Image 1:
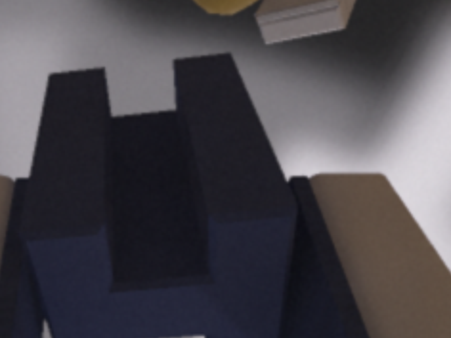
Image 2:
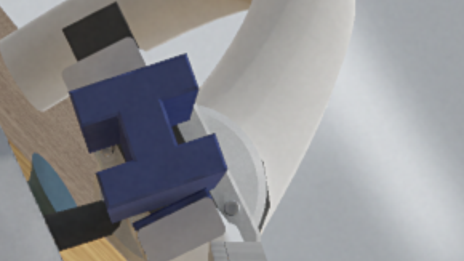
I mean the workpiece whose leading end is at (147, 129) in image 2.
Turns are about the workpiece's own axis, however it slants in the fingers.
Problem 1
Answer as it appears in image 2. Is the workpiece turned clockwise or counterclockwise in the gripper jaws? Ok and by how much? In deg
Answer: clockwise, 7°

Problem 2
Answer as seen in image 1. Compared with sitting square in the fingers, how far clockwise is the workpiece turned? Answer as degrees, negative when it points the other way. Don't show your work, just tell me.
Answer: -7
